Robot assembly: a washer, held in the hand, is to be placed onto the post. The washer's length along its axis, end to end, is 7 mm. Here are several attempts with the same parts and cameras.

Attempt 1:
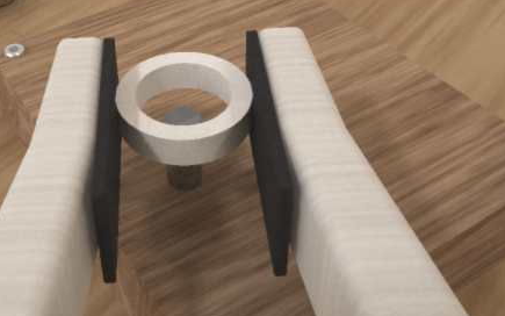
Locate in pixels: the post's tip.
(182, 119)

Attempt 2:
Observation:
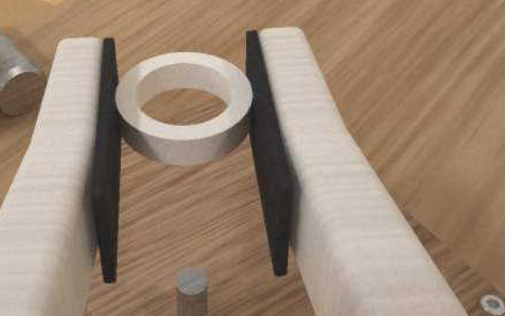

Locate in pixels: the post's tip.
(191, 280)

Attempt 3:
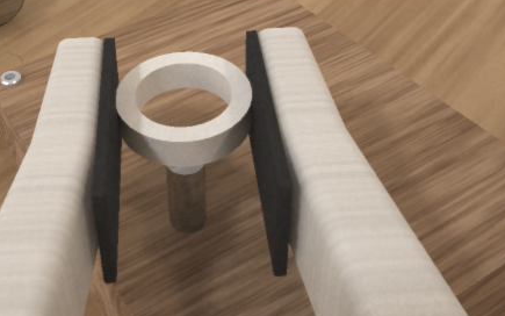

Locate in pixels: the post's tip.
(185, 160)

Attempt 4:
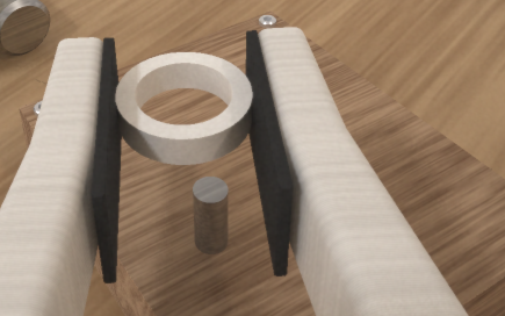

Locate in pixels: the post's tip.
(210, 189)

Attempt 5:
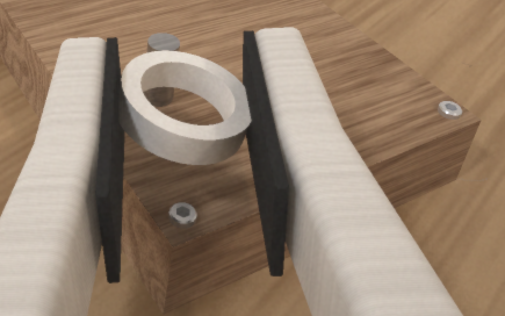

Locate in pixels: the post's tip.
(164, 42)
